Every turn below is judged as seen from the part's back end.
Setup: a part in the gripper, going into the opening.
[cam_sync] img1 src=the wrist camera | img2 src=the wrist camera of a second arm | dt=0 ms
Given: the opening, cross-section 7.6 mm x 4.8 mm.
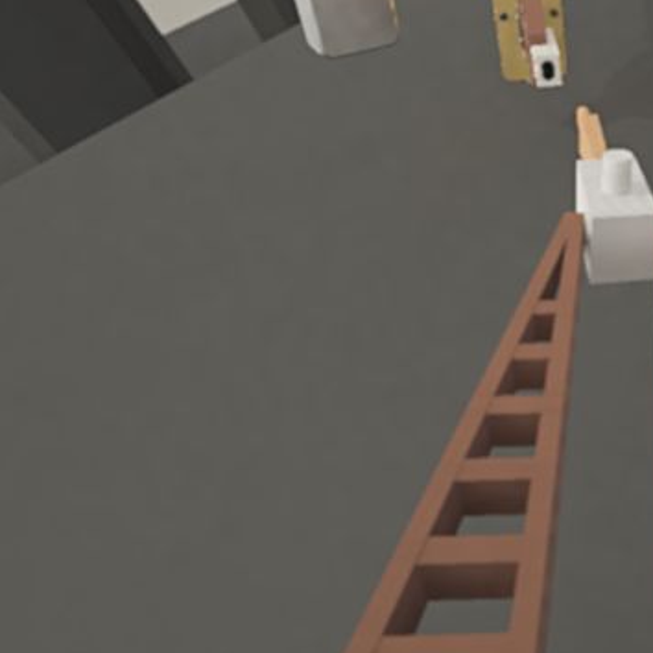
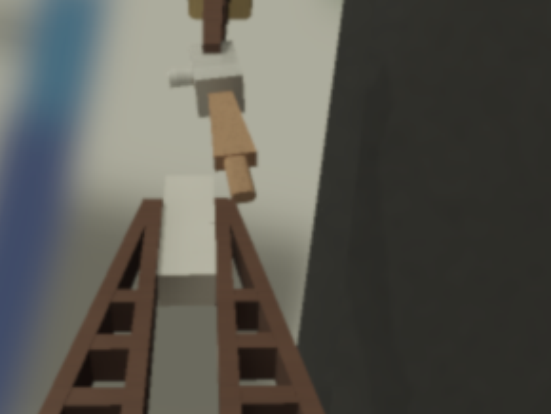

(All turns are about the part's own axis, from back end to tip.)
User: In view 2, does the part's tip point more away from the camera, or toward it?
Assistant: Toward

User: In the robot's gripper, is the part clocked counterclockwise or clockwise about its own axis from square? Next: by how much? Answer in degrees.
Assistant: 3° clockwise
